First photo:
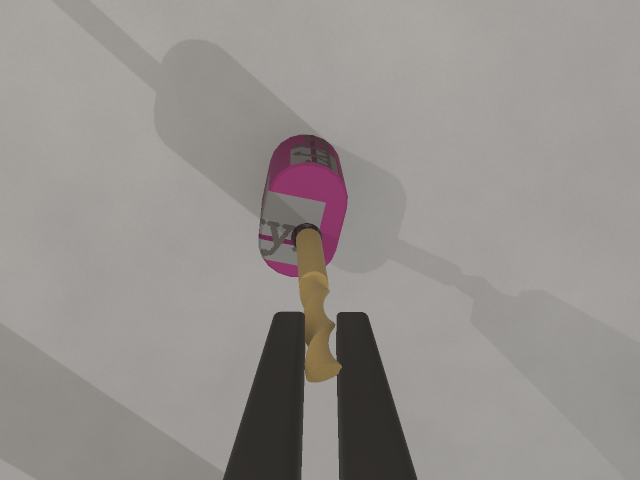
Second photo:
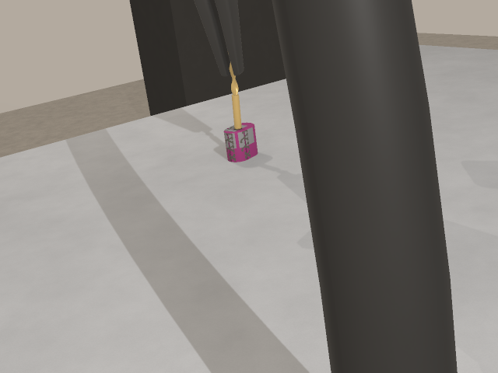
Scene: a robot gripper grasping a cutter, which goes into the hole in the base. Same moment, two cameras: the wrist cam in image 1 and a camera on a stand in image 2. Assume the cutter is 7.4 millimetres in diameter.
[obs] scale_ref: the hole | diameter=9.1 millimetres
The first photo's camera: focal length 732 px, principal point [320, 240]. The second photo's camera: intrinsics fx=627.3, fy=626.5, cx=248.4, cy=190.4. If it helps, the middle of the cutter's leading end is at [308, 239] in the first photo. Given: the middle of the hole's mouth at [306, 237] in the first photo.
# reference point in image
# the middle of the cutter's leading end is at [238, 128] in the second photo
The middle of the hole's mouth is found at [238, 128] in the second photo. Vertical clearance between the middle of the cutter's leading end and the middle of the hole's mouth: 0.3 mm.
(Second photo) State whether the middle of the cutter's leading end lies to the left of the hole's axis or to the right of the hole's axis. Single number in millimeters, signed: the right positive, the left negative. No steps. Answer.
0
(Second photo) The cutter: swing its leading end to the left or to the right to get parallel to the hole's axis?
right
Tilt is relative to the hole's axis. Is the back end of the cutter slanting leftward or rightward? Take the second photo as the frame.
It slants rightward.
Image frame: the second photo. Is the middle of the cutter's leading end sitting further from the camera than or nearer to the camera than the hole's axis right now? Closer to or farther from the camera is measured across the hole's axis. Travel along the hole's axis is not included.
nearer
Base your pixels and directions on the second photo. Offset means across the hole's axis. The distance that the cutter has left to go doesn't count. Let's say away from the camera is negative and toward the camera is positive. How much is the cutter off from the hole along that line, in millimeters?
+1 mm
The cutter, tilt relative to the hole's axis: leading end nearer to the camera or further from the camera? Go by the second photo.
nearer
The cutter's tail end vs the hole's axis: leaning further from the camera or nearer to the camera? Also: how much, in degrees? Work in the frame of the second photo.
2.6 degrees further
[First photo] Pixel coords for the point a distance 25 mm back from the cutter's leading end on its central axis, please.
[312, 271]
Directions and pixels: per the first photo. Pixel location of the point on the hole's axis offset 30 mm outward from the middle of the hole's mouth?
[309, 282]
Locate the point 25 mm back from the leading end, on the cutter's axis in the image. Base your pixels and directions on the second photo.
[236, 104]
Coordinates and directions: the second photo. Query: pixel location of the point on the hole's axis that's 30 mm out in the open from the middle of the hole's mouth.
[234, 100]
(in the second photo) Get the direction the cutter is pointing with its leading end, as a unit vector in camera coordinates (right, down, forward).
[0.08, 0.94, 0.32]
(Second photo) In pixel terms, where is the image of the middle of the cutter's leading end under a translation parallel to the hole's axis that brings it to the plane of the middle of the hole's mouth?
[238, 128]
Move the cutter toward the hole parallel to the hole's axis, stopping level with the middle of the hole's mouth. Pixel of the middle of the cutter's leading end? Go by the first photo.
[308, 239]
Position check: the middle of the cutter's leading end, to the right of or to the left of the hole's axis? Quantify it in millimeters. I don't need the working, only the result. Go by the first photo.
1 mm right
